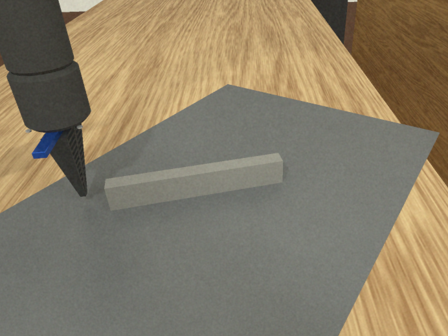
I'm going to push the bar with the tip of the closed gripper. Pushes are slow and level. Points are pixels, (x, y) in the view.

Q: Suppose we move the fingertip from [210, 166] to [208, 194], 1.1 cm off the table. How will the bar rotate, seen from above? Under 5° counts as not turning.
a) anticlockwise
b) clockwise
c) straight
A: b
